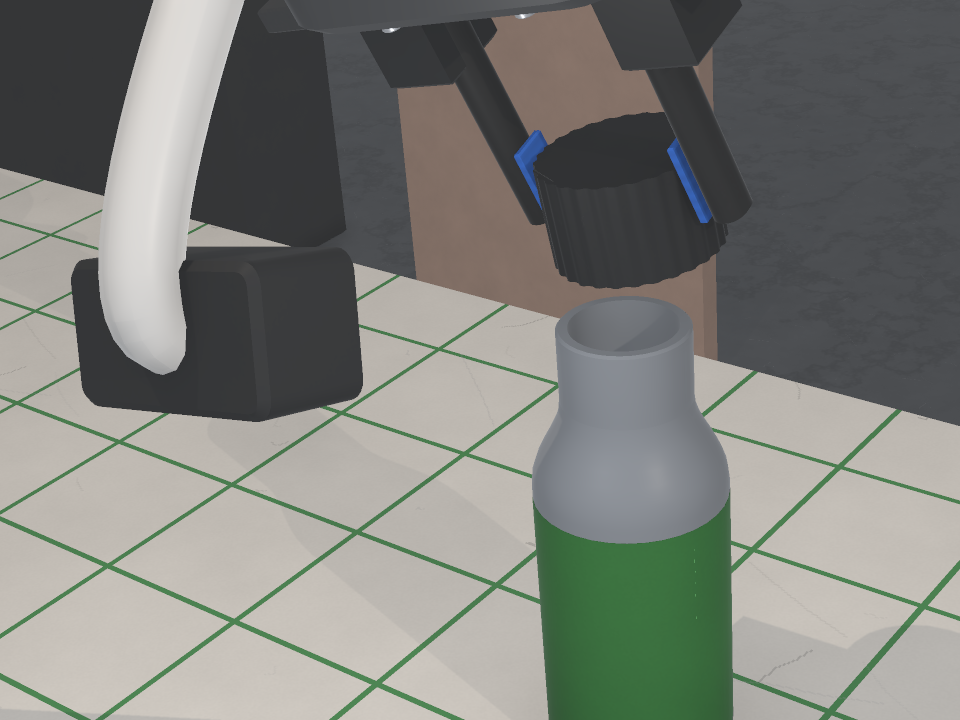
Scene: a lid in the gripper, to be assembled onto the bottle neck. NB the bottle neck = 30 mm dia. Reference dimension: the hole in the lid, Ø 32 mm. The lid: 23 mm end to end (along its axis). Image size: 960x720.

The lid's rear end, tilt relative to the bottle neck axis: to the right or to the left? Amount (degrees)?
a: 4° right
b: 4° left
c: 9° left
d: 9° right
c

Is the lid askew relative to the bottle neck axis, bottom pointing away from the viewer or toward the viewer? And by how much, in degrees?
Away, 1°

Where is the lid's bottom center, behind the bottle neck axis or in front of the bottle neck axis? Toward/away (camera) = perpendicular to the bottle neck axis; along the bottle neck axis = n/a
Behind
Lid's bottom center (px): (640, 246)
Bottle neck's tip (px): (623, 325)
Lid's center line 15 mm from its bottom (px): (627, 183)
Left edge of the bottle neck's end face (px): (557, 327)
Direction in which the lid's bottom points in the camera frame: [0.22, 0.86, 0.47]
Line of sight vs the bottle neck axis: 63°
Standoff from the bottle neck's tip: 16.5 mm
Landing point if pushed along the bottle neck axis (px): (643, 314)
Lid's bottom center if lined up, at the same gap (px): (620, 256)
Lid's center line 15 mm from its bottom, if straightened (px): (638, 181)
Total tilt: 9°
